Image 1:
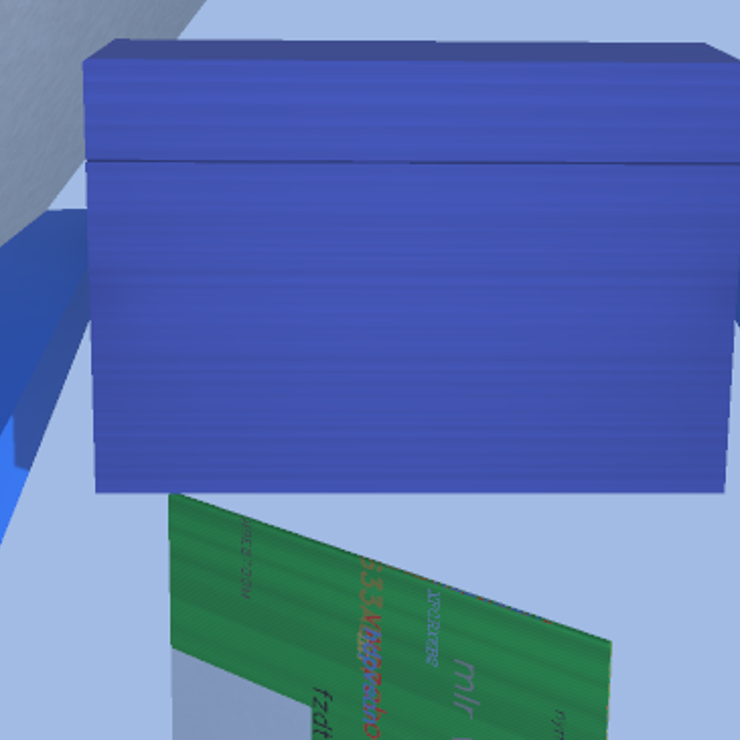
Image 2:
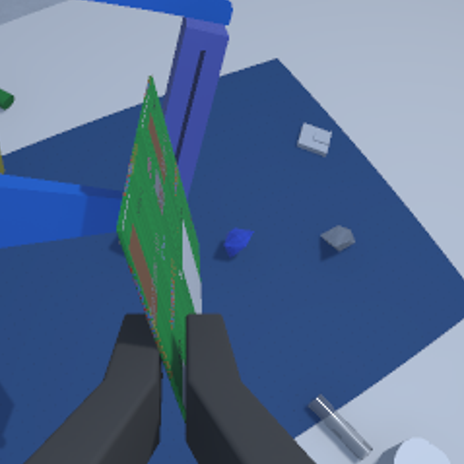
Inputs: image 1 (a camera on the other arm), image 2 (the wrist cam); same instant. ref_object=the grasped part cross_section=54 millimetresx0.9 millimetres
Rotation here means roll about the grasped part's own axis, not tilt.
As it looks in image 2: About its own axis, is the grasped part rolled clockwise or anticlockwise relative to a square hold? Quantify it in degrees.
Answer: anticlockwise, 14 degrees

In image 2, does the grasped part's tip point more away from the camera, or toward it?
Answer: away

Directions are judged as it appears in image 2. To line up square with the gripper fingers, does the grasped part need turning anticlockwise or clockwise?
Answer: clockwise

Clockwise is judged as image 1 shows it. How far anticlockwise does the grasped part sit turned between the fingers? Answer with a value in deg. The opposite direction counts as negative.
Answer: -14
